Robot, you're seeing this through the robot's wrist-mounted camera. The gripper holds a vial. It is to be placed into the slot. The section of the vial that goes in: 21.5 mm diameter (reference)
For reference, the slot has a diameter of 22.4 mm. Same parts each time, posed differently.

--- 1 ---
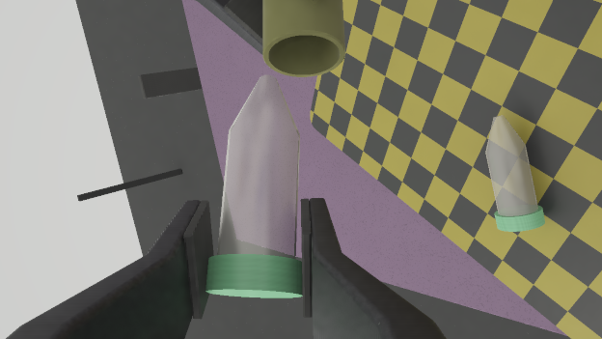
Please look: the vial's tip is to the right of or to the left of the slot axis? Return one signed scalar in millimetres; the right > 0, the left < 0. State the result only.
-11.4
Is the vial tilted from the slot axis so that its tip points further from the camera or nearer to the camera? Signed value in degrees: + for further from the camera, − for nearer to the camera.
+1
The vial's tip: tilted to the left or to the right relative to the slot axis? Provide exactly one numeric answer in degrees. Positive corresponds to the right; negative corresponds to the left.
+3
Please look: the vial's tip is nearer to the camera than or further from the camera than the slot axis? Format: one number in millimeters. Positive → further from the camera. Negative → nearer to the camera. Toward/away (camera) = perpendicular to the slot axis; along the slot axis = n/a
+3.4
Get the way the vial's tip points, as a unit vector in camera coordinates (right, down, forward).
[0.04, -0.94, 0.33]

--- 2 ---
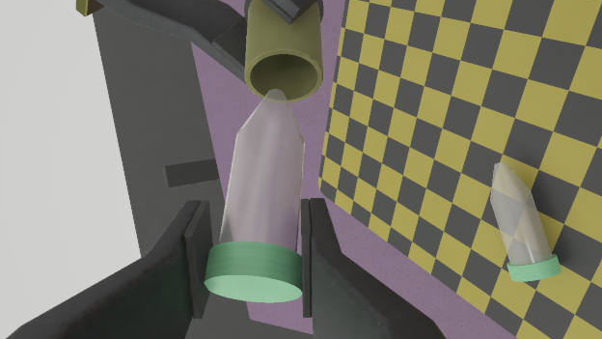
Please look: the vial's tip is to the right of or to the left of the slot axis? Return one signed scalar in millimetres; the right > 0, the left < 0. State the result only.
-2.6
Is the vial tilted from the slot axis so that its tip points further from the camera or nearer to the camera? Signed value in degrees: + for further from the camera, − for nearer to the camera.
-1
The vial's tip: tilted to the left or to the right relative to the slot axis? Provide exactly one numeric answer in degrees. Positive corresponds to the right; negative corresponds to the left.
+5
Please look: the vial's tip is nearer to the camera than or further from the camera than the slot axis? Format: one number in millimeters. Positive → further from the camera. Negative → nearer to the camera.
+4.2
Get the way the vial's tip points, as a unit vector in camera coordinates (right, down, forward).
[0.07, -0.87, 0.49]

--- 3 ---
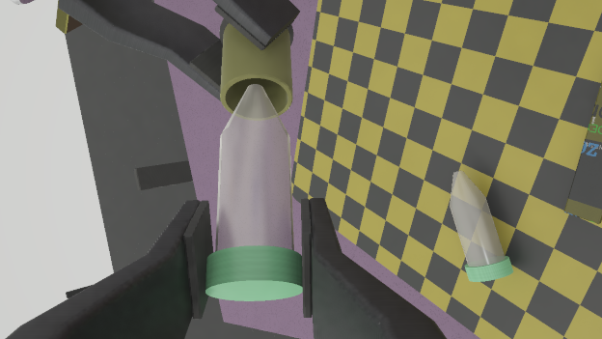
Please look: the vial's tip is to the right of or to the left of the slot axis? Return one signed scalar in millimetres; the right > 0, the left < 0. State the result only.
-0.5
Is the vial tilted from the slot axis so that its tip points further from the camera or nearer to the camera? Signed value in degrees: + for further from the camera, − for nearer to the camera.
-4
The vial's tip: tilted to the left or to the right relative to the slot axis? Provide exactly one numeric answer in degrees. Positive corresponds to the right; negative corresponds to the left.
0
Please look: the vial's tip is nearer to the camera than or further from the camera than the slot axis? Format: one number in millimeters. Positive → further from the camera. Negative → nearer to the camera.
-12.1
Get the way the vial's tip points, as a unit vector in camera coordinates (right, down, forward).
[-0.04, -0.89, 0.45]

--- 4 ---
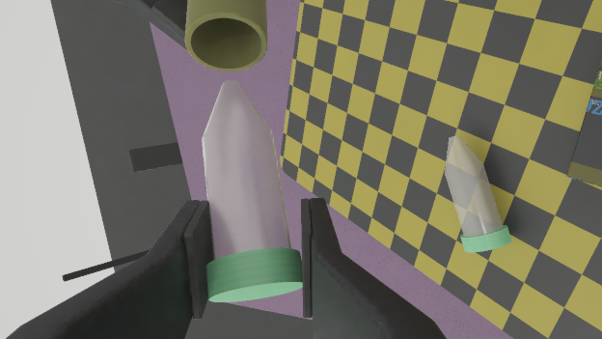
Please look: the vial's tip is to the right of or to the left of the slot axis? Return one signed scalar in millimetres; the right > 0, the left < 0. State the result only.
+1.4
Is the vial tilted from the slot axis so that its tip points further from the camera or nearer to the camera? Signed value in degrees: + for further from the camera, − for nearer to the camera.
-5
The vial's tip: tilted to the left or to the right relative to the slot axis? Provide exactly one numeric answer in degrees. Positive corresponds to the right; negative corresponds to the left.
-7
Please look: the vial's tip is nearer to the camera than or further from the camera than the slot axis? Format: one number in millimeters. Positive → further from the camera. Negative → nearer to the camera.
+7.1
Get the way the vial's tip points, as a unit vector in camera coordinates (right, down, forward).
[-0.16, -0.91, 0.37]

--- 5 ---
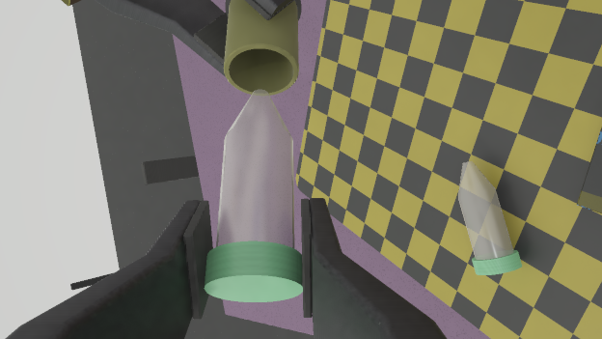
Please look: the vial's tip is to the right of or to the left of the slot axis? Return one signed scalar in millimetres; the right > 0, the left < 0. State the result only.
0.0
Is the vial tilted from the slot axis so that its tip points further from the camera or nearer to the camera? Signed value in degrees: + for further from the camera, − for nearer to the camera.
0
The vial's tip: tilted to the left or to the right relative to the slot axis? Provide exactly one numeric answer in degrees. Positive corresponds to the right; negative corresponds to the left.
0
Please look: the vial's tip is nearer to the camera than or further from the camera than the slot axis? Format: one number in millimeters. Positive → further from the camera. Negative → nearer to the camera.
0.0
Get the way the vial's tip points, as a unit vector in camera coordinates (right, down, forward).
[-0.01, -0.87, 0.50]

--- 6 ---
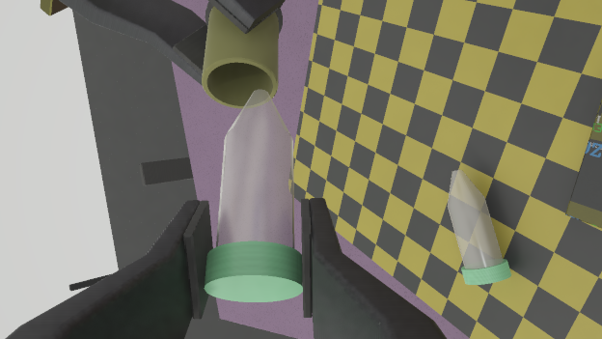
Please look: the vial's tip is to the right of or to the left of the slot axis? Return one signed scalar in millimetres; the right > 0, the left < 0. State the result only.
+7.0
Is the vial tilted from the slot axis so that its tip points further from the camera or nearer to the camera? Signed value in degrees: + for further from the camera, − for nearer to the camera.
0
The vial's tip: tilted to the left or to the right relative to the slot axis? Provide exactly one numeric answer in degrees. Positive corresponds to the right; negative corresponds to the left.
0
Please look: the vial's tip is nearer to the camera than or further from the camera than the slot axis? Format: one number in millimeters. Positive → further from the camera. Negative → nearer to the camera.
-1.6
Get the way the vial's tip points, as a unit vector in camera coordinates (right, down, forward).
[-0.01, -0.87, 0.50]
